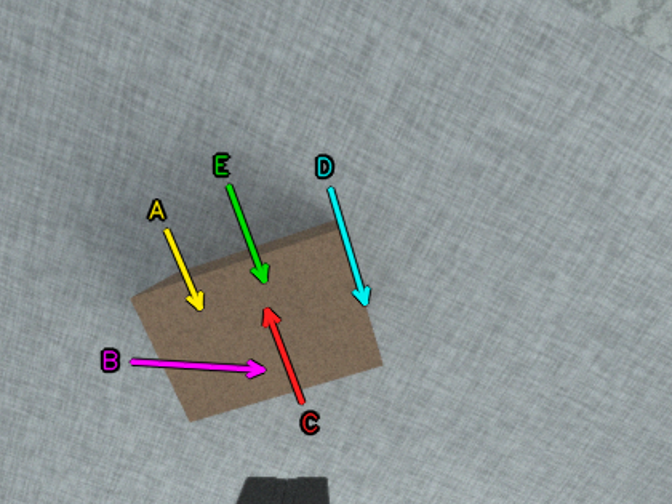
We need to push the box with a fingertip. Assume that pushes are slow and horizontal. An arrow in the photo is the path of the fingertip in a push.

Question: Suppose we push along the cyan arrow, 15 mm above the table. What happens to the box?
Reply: It slides, and turns clockwise by about 45° (seen from above).
